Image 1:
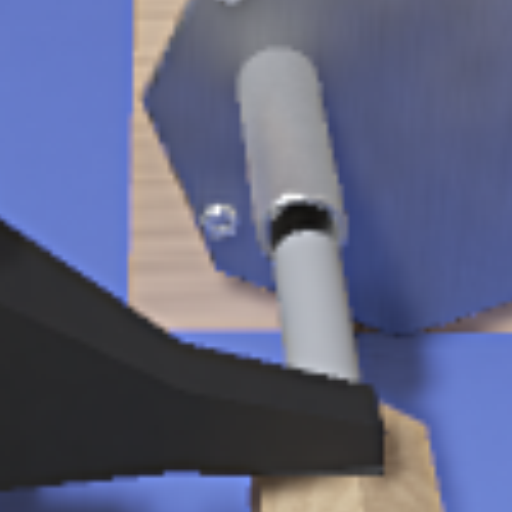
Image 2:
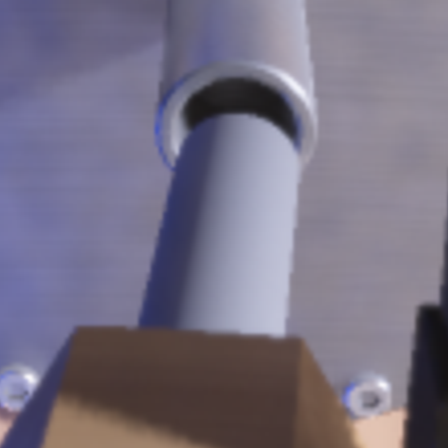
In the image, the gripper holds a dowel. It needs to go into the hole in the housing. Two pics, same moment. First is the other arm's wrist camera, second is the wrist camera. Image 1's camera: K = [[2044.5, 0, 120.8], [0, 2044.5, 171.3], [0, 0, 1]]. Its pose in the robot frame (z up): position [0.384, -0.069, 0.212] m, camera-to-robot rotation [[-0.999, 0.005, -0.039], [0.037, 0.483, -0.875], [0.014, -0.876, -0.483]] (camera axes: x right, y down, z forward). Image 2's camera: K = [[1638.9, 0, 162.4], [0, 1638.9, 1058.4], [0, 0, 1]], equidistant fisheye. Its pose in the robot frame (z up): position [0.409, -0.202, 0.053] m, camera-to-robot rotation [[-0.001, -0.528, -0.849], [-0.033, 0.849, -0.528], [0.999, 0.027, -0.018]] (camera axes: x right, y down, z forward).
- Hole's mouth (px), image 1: (302, 234)
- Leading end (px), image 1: (306, 259)
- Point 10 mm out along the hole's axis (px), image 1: (308, 269)
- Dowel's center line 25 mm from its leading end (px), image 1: (321, 363)
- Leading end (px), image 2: (237, 167)
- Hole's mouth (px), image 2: (236, 132)
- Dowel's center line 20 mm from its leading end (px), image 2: (219, 281)
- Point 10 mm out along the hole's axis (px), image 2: (236, 181)
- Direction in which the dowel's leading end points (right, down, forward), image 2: [0.10, -0.83, 0.55]
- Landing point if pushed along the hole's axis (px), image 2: (237, 132)
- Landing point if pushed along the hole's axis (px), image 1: (302, 233)
